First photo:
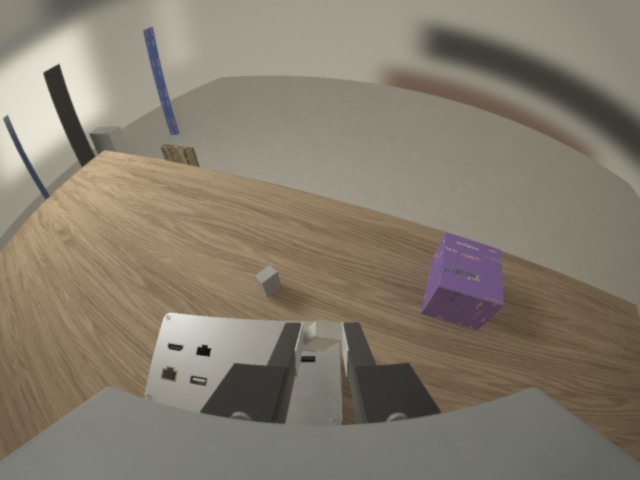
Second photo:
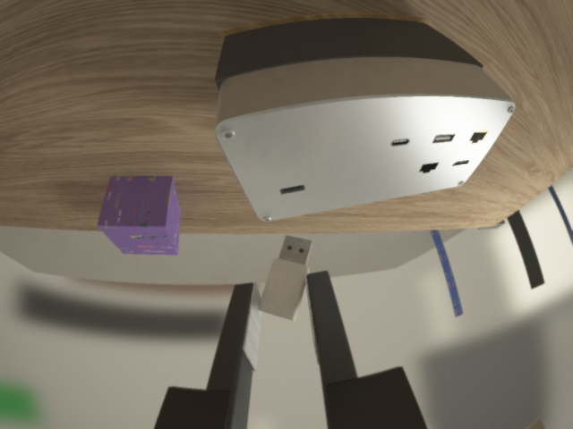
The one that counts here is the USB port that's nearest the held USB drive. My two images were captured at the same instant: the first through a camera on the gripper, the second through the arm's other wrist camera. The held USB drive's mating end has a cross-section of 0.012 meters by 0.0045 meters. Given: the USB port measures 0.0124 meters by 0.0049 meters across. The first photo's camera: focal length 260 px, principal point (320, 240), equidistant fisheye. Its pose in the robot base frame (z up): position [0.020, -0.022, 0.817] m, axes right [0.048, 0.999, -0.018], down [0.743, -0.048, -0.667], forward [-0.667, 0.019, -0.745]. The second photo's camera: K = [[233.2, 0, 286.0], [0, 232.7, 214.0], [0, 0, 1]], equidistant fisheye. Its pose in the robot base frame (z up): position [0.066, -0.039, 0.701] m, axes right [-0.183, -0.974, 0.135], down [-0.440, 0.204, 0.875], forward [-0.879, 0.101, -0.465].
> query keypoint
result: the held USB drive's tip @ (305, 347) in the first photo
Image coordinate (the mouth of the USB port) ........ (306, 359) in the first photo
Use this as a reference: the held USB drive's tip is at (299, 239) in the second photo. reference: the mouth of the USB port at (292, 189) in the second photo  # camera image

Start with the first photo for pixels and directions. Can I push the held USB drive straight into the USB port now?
No. Tilt the held USB drive's back end 23 deg left and 8 deg to the far side, pivoting on its tip. Shift the held USB drive 0.9 mm left. Then slide it straight in.
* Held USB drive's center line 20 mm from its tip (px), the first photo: (318, 338)
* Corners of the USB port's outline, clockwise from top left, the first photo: (298, 355), (315, 356), (315, 362), (297, 362)
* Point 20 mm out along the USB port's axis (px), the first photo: (304, 350)
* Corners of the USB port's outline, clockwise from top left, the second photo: (279, 189), (304, 184), (305, 189), (281, 194)
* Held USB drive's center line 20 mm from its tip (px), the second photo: (286, 282)
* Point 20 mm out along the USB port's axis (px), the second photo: (298, 225)
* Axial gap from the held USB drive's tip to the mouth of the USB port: 26.7 mm
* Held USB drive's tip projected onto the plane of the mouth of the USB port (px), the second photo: (290, 189)
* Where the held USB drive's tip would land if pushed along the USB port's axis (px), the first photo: (308, 359)
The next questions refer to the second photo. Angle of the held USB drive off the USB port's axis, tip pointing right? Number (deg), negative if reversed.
24
